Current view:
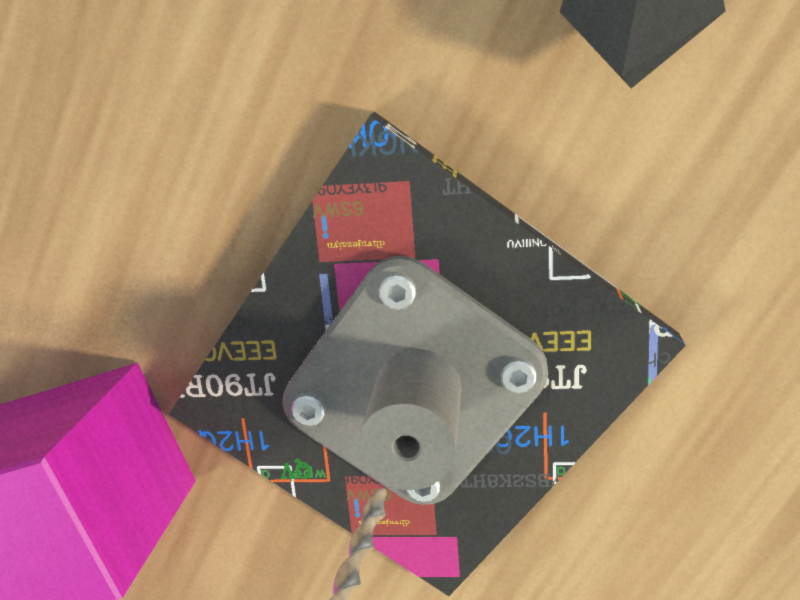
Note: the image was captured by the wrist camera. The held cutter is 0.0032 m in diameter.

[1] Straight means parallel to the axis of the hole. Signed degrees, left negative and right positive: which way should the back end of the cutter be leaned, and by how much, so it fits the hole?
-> +4°

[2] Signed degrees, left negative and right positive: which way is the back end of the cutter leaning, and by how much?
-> -4°

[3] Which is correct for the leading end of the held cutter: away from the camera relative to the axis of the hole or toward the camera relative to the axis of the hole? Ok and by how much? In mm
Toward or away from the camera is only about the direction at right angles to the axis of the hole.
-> away, 4.6 mm

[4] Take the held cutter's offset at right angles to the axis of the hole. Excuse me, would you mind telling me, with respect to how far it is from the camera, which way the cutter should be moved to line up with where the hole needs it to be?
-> Nearer the camera

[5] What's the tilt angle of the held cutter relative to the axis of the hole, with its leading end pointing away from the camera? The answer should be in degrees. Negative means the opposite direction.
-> +4

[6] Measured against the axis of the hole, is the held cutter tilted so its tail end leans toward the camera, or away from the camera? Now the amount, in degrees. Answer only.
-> toward, 4°
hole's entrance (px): (406, 447)
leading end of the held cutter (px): (380, 497)
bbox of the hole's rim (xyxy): [393, 436, 419, 459]
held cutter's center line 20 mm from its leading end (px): (348, 578)
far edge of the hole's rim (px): (404, 459)
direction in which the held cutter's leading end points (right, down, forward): [0.16, -0.27, 0.95]
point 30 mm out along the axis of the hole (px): (379, 580)
